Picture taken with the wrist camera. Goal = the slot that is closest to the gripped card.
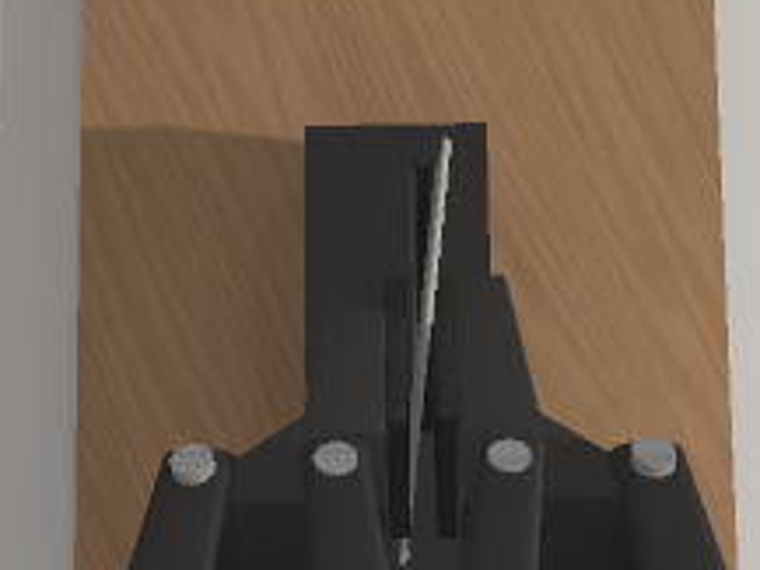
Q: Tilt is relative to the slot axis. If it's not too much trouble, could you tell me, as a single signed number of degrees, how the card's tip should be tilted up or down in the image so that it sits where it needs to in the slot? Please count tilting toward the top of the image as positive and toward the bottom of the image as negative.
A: -10°
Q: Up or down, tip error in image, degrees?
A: Up 10°
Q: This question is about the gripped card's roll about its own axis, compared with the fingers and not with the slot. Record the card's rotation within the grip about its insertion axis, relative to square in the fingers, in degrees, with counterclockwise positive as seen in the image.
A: -7°
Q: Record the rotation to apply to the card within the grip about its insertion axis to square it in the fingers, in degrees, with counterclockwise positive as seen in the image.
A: +7°
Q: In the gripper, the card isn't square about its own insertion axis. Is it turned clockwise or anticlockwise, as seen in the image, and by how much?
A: clockwise, 7°
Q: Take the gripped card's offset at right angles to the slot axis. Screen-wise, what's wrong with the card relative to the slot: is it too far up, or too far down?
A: It's too far down on the screen.
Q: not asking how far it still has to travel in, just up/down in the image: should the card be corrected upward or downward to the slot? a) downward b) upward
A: b
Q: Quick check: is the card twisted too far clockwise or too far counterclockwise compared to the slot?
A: clockwise
